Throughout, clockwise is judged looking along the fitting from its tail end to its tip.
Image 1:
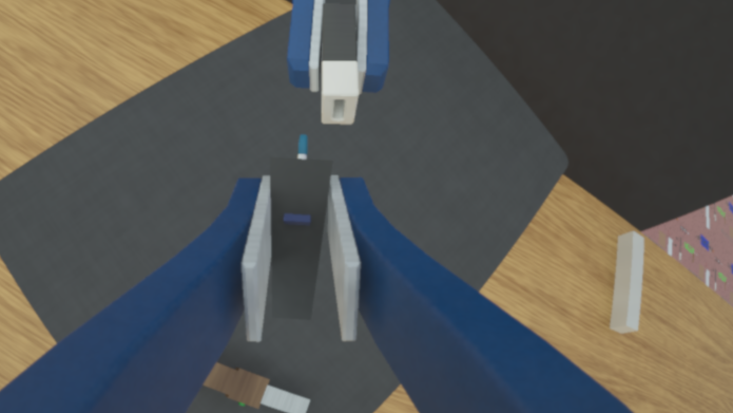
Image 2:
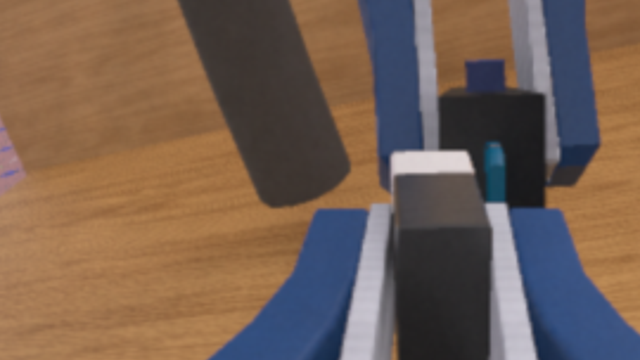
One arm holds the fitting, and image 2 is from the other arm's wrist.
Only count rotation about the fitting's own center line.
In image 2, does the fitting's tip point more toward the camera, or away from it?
Toward

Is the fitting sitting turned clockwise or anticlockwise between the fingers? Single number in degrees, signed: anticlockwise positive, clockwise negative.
0
